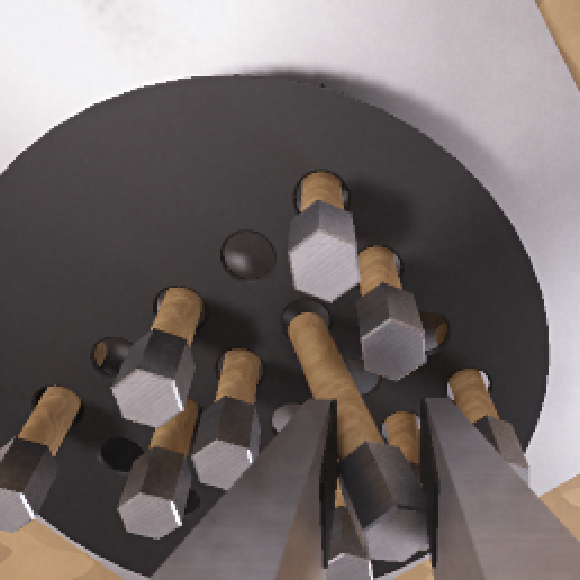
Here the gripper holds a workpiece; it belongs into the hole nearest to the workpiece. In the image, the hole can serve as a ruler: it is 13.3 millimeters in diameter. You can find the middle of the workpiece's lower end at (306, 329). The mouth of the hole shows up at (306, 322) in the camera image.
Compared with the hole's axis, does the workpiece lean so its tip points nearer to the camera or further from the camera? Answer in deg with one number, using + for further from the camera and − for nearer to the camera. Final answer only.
-1
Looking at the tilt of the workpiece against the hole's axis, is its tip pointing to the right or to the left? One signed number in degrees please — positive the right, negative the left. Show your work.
Tip at (306, 329)
50 mm back along its center line: (354, 433)
If it were straight, that would be at (305, 431)
The difference has a component of 48.7 px to the right
At about 4.54 px/mm, that's 48.7 / 4.54 = 10.7 mm
Its rear end leans asin(10.7 / 50) = 12° that way, so its tip points to the left
=> -12
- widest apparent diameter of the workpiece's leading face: 37 px
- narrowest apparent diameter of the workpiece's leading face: 33 px
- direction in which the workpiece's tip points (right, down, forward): [-0.29, -0.58, 0.76]
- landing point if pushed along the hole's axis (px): (307, 323)
